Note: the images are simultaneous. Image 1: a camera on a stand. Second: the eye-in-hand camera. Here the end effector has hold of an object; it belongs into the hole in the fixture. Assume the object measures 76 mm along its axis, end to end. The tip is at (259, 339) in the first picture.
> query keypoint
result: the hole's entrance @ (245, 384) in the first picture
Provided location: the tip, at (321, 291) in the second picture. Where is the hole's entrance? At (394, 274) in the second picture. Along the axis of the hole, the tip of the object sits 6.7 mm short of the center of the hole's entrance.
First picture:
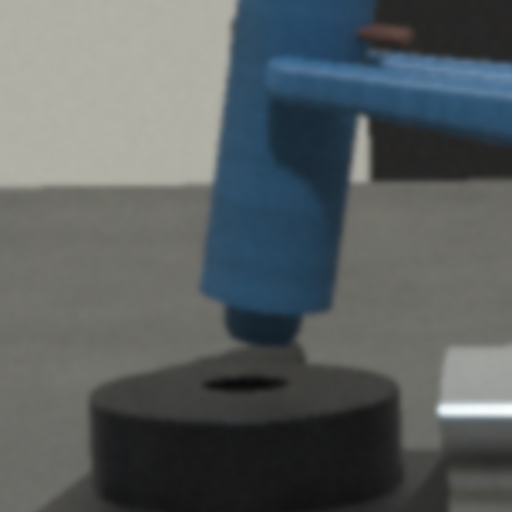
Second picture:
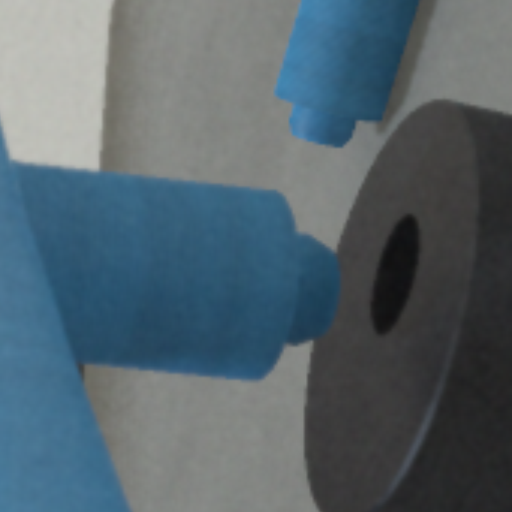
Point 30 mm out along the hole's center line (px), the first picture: (236, 170)
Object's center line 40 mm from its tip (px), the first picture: (298, 53)
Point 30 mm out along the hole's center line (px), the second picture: (90, 202)
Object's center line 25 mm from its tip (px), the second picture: (66, 264)
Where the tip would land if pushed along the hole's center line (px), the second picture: (390, 308)
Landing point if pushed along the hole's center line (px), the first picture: (261, 386)
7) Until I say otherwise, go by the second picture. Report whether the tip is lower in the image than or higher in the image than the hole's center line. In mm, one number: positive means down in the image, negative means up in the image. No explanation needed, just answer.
3.2
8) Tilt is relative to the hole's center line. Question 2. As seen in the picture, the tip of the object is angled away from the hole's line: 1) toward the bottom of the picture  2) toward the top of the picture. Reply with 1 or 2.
2
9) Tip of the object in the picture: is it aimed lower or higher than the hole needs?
higher
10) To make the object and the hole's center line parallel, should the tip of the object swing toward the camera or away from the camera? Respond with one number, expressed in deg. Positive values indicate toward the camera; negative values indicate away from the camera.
8
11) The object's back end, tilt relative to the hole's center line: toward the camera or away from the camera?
Toward
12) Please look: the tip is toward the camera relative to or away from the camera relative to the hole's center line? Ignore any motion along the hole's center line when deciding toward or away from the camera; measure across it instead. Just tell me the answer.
Toward
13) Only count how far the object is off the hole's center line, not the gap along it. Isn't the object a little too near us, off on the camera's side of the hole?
Yes
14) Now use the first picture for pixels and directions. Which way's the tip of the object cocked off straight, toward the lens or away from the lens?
Away
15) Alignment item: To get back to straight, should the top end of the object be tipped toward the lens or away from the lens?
The top end should be tipped 4° away from the lens.
